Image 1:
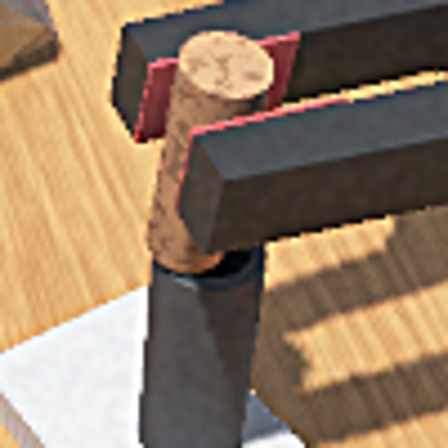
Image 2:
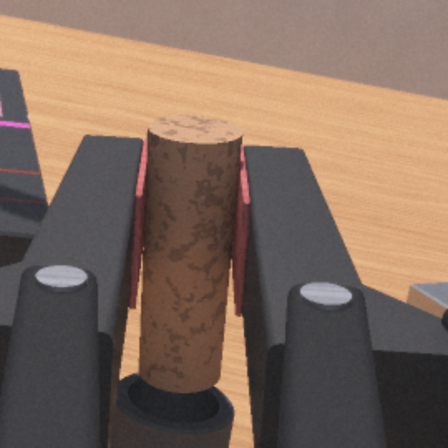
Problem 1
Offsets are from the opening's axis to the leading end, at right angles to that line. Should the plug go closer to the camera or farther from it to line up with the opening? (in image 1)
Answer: Farther

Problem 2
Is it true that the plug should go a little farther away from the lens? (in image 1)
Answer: Yes

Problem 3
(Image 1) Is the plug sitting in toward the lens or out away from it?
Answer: in

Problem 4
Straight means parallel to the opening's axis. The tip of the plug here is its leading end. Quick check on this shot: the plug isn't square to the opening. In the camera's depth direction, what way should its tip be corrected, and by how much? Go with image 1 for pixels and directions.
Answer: Toward the camera, 4°

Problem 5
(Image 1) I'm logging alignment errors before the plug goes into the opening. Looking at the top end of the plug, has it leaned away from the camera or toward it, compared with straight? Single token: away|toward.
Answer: toward

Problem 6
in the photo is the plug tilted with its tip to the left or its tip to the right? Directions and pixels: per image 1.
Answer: left

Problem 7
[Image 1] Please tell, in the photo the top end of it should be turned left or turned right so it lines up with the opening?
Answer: left

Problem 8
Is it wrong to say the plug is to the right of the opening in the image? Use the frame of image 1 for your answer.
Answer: Yes

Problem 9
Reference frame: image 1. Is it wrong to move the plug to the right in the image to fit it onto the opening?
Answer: No

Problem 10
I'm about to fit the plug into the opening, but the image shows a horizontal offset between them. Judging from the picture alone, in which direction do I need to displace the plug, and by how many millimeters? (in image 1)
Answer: Right, 4 mm.
